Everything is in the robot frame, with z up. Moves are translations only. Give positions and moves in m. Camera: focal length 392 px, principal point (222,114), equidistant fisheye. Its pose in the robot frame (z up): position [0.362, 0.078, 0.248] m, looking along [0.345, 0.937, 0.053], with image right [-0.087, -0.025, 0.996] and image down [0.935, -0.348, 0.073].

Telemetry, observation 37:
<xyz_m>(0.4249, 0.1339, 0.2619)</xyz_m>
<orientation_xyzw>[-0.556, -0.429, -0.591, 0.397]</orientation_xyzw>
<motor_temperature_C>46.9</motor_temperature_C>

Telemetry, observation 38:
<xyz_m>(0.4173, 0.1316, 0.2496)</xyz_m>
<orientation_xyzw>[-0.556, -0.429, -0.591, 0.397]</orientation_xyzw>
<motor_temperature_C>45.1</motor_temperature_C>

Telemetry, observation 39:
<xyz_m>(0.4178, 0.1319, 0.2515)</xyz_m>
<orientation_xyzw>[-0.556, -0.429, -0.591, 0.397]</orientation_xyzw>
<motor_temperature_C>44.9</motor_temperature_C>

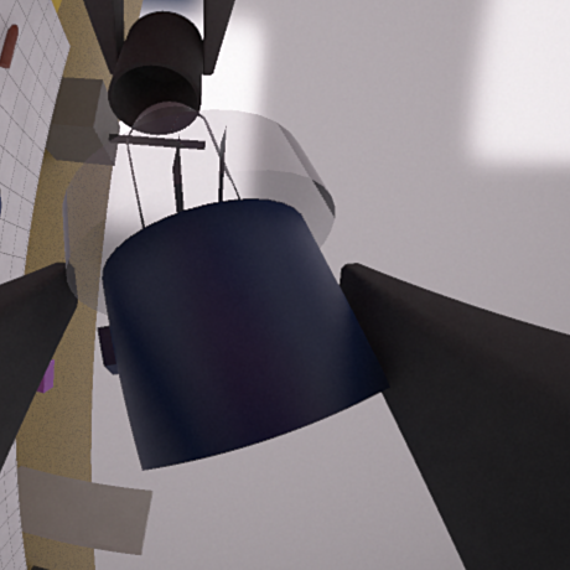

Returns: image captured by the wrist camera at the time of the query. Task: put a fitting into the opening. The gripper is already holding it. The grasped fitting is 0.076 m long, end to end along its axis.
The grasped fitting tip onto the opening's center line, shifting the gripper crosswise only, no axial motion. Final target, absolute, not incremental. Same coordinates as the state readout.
(0.4177, 0.1317, 0.2474)
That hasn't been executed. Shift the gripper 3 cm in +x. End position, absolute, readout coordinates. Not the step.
(0.4478, 0.1319, 0.2515)
